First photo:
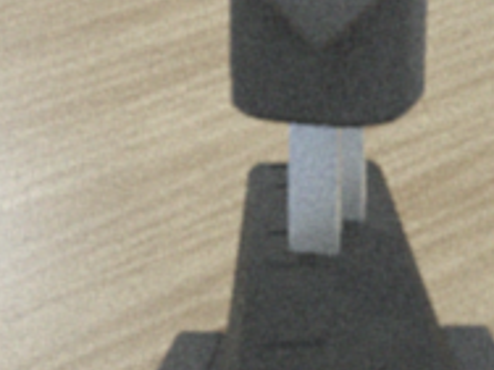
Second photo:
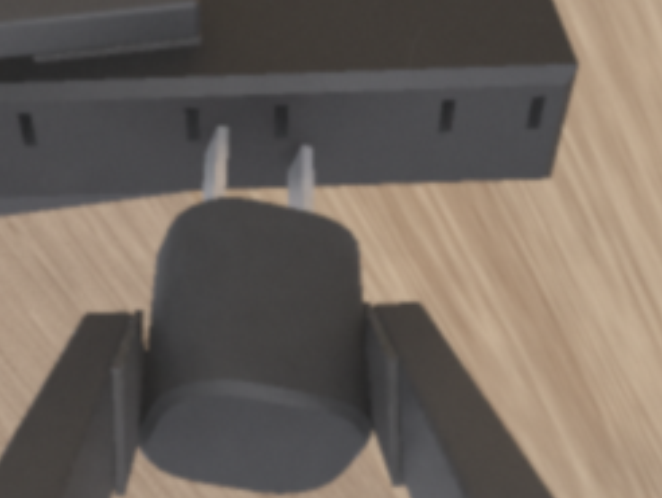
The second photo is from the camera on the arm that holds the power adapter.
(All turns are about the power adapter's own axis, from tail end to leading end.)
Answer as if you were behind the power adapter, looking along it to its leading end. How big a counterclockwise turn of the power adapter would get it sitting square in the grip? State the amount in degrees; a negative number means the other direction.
+19
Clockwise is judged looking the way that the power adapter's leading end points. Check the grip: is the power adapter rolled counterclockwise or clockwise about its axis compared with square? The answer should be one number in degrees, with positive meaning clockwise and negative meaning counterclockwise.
+19
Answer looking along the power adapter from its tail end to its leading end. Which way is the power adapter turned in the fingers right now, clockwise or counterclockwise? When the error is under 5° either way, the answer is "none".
Clockwise
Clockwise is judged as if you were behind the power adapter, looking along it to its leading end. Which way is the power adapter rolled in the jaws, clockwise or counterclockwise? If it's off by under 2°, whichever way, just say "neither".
Clockwise
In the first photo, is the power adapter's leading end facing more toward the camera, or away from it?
Away
